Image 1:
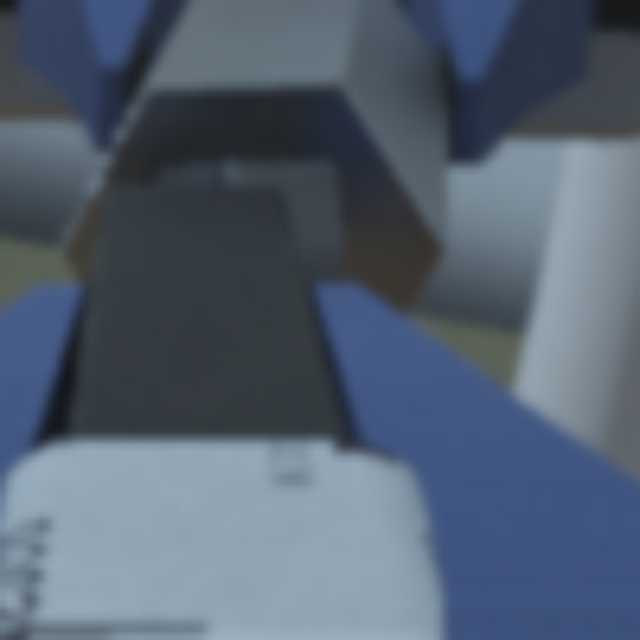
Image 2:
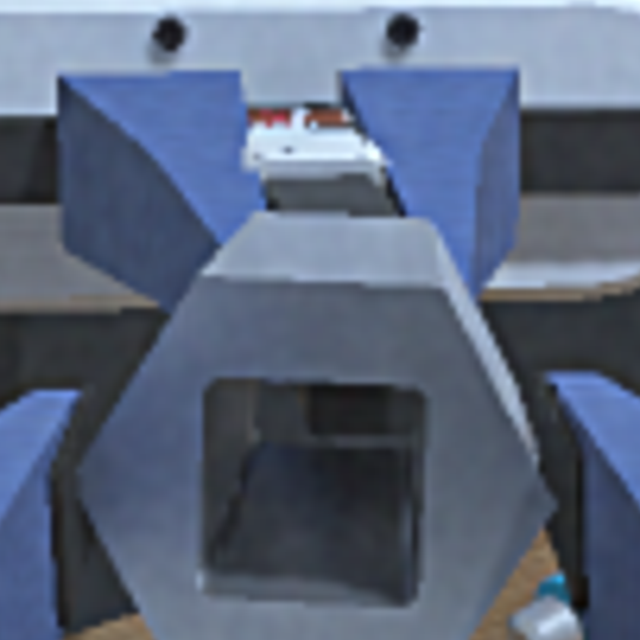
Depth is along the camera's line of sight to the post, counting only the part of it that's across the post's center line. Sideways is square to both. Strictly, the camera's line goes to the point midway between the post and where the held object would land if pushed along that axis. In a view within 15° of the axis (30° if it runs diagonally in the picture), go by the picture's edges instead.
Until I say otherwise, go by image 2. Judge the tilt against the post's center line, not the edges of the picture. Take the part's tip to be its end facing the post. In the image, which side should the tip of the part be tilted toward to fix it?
Left
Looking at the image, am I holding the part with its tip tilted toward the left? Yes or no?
No
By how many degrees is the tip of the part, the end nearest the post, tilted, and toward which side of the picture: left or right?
4.4° to the right
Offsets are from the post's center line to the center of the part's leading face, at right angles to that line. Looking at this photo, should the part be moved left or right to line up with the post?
It should be moved right.
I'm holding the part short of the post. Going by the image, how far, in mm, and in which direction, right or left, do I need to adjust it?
3.6 mm, right
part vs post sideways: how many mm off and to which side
3.6 mm, left
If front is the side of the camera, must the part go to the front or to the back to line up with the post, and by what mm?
To the back, 2.3 mm.
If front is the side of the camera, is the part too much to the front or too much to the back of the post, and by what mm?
Too much to the front, 2.3 mm.
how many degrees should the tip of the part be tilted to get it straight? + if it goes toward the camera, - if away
+7.9°
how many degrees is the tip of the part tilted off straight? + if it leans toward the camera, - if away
-7.9°
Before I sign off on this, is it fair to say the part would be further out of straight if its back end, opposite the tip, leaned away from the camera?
No
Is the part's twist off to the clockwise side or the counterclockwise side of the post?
clockwise
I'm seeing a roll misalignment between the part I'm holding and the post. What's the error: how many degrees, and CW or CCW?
2.8° CW
